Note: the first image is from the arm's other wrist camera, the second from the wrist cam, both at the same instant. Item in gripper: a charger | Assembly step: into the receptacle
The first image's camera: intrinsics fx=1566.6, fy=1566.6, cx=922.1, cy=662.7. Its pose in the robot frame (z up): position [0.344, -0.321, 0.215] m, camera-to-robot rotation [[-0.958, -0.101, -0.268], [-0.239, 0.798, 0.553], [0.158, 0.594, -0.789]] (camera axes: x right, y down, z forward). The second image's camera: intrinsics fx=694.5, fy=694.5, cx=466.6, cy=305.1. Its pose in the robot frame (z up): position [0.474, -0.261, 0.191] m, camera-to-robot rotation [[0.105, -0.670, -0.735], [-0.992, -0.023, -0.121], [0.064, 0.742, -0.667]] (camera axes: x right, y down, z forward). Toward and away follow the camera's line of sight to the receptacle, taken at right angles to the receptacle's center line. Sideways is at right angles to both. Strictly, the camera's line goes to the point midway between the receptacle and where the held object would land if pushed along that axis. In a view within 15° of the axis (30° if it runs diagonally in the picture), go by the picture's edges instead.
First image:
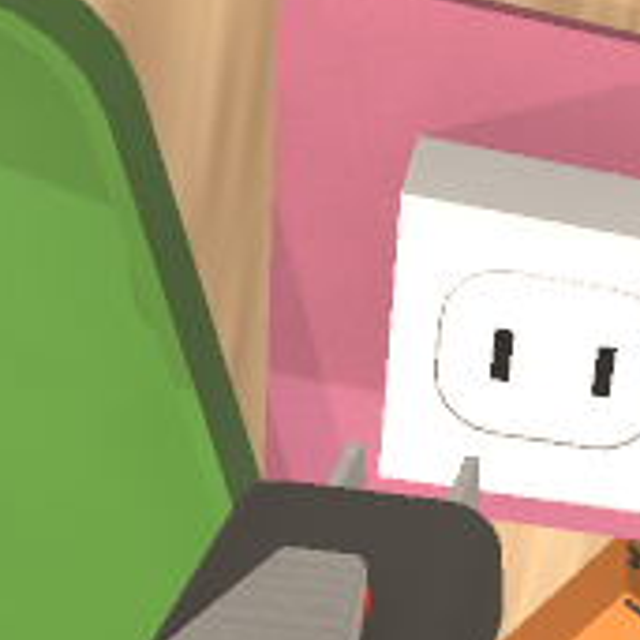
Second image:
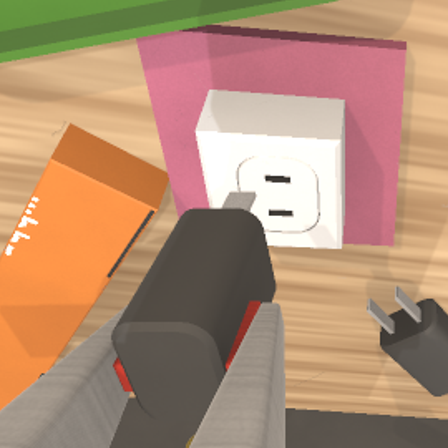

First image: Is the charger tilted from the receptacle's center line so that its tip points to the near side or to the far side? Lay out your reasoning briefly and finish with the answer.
If it were straight, the charger would be seen about 30° from end-on
It's seen about 36° from end-on
Its rear end leans 36 - 30 = 6° to the far side, so its tip points to the near side
Answer: Near side

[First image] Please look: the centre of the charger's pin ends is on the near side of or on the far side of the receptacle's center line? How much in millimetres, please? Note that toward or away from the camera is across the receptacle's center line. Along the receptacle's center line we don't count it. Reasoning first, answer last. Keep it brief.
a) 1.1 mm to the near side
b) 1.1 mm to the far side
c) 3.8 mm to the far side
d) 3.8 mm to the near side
The first image: tip at (416, 470), receptacle at (553, 363)
The second image: tip at (248, 215), receptacle at (279, 196)
Let g be the gap along the axis, d the offset away from the first image's camera, and s the offset to the right in the first image
s ≈ -14.0 mm
In the first image it looks 13.5 mm out along the axis: 0.44 g + 0.9 d + 0.07 s = 13.5
In the second image it looks 6.2 mm out along the axis: 0.64 g + 0.15 d + 0.75 s = 6.2
Solving: g = 25.2 mm, d = 3.8 mm
Answer: c

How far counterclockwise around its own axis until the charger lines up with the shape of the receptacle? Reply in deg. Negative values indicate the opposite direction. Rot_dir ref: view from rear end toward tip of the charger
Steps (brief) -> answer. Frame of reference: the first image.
Across its tip, its midline runs from (352, 462) to (480, 478)
Matched to the receptacle, that would run from (352, 456) to (480, 484)
So it's rolled about 7° counterclockwise
Answer: -7
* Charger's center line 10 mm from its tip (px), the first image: (393, 520)
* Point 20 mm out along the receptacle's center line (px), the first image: (548, 439)
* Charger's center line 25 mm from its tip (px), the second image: (221, 273)
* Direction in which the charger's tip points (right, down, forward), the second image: [0.00, -0.64, 0.77]
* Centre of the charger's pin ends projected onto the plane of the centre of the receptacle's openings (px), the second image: (261, 156)
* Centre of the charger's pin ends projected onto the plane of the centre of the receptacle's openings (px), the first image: (435, 371)

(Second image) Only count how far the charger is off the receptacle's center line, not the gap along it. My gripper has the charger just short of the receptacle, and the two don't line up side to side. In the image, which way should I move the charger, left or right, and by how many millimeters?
Right, 6.9 mm

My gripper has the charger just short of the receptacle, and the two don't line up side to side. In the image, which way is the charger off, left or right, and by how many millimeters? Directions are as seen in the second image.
Left, 6.9 mm
